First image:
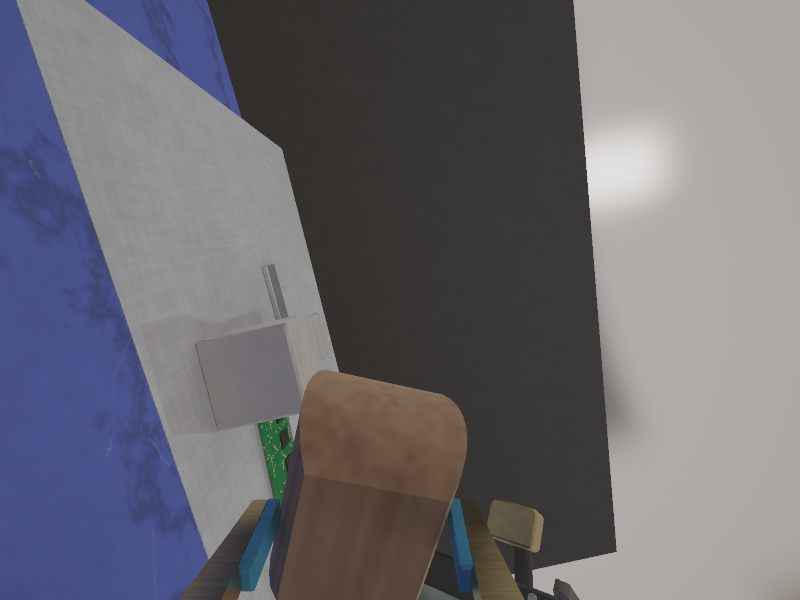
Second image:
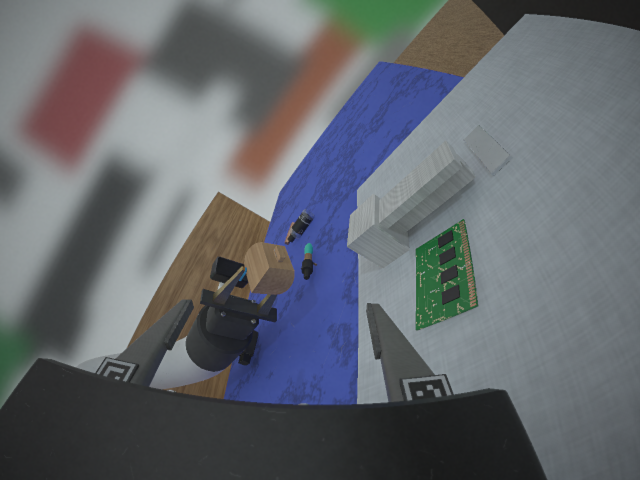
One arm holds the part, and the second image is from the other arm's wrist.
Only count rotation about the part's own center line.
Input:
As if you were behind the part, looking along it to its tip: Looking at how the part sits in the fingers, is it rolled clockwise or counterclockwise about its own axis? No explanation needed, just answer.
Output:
clockwise
